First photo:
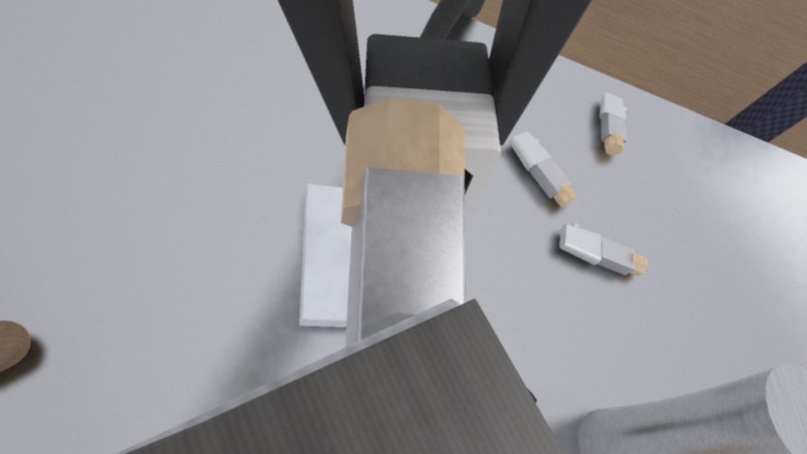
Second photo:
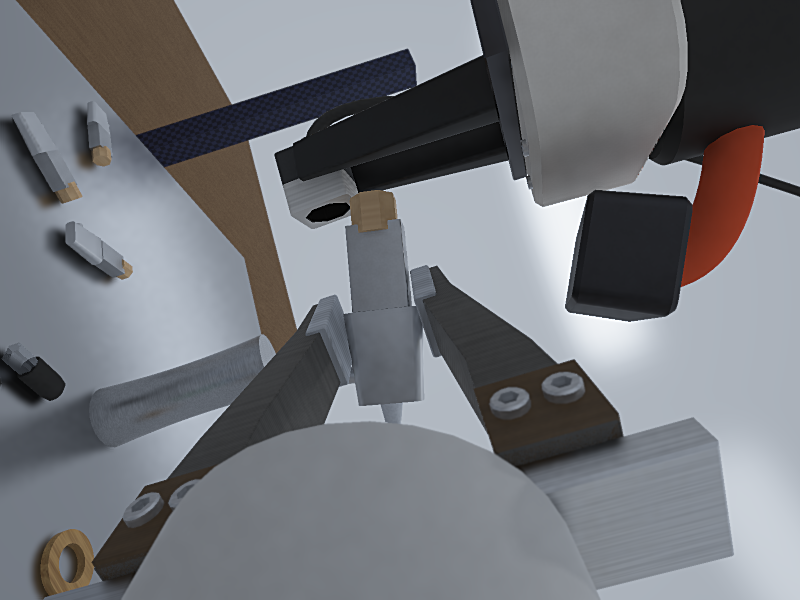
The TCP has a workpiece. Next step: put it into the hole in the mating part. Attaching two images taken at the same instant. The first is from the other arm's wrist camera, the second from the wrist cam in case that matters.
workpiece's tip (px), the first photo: [403, 128]
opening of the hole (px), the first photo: [424, 183]
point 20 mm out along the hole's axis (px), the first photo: [428, 291]
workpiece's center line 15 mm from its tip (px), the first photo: [400, 231]
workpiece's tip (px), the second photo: [372, 198]
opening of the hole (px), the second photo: [328, 212]
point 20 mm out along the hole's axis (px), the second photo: [343, 263]
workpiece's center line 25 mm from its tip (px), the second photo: [379, 267]
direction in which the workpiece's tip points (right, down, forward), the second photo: [-0.09, -0.99, 0.13]
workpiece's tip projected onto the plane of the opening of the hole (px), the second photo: [370, 190]
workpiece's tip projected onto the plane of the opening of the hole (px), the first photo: [403, 112]

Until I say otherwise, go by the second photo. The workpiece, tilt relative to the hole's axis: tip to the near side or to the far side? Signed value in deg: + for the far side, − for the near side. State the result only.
-2

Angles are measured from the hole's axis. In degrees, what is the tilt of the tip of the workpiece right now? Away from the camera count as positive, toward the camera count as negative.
-2°

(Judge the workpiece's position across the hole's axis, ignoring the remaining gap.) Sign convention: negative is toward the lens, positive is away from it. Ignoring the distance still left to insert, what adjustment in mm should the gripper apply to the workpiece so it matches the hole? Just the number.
9.3

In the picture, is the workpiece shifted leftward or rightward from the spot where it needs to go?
It's shifted rightward.

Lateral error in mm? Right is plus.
16.7 mm

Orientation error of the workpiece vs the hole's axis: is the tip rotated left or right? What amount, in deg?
11 deg right

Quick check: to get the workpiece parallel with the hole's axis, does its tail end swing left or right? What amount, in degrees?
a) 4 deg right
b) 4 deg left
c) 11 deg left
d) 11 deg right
d

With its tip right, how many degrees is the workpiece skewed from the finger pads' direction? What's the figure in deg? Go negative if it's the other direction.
11
